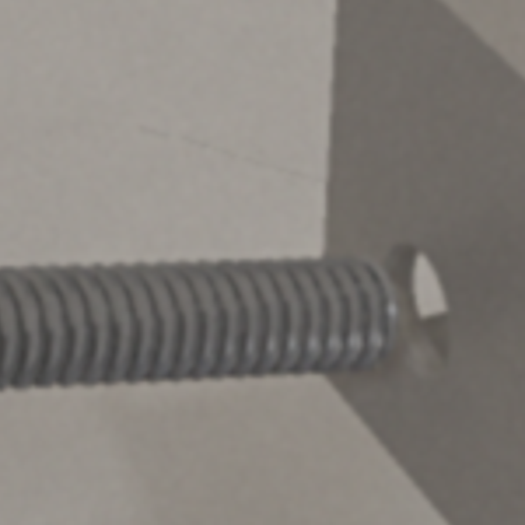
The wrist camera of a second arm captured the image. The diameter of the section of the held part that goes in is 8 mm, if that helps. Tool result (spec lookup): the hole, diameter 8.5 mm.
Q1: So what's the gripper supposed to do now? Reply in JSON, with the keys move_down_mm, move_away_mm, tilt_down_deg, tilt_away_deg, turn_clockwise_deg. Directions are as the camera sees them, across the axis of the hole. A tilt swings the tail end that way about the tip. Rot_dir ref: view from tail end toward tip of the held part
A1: {"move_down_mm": 0.7, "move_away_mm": -1.1, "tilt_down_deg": 9, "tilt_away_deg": 14, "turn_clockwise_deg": 0}
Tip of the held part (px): (367, 313)
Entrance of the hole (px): (415, 311)
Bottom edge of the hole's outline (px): (430, 372)
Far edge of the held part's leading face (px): (333, 320)
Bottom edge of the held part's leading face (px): (373, 369)
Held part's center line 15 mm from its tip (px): (182, 321)
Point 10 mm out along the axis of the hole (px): (283, 345)
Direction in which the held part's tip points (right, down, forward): [0.82, -0.09, 0.56]
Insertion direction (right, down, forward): [0.90, -0.26, 0.34]
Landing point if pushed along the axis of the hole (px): (406, 303)
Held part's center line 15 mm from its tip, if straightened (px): (165, 365)
